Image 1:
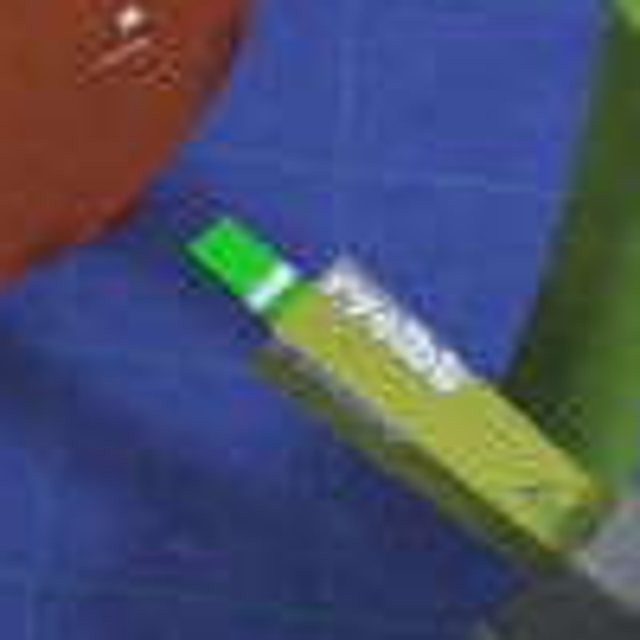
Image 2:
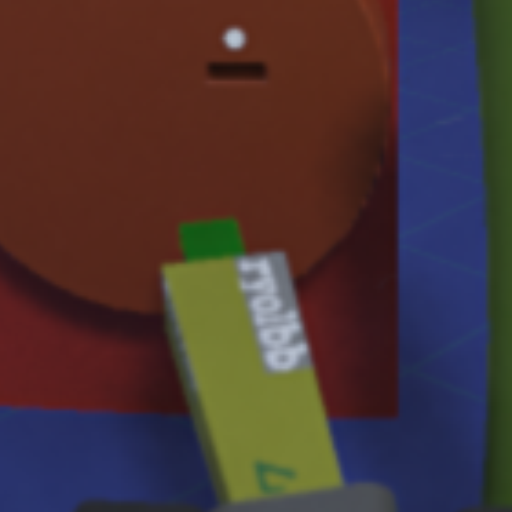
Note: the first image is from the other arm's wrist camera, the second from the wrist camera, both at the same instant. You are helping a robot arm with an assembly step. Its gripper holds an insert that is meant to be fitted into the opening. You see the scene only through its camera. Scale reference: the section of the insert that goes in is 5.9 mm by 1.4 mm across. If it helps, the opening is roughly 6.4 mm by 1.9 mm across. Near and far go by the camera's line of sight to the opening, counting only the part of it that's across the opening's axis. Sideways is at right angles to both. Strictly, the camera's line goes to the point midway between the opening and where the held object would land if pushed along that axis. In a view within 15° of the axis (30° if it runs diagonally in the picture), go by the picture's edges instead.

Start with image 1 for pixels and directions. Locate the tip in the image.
(204, 235)
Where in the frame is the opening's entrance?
(124, 45)
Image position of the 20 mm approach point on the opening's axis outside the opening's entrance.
(252, 178)
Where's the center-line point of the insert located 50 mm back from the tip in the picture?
(620, 577)
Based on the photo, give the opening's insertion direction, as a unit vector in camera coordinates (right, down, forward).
[-0.53, -0.65, 0.54]
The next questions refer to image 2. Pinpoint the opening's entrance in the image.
(236, 73)
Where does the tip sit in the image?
(207, 226)
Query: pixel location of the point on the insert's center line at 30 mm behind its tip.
(260, 420)
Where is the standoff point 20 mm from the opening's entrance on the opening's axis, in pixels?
(214, 137)
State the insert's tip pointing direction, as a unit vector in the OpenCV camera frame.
[-0.26, -0.38, 0.89]
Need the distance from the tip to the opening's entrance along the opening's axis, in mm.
17 mm
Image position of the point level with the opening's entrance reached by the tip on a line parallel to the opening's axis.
(225, 165)
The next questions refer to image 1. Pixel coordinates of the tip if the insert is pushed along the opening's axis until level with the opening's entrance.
(102, 125)
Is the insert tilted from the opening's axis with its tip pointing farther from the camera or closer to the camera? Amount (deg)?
closer, 17 deg
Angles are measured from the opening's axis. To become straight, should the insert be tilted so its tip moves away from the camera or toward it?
It should be tilted so its tip moves away from the camera.
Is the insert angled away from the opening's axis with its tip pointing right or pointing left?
left
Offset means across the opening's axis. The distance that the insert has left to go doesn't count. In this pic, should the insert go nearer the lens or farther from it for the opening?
Nearer
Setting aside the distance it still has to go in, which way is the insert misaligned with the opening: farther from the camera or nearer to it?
Farther
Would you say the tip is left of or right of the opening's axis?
left
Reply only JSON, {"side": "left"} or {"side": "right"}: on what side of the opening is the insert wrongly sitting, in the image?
{"side": "left"}
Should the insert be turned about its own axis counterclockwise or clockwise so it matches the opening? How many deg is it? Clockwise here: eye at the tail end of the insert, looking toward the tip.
0 deg
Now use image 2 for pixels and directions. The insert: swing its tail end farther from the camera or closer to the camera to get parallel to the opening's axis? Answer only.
closer
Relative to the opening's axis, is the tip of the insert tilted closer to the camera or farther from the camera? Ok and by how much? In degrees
closer, 6 deg
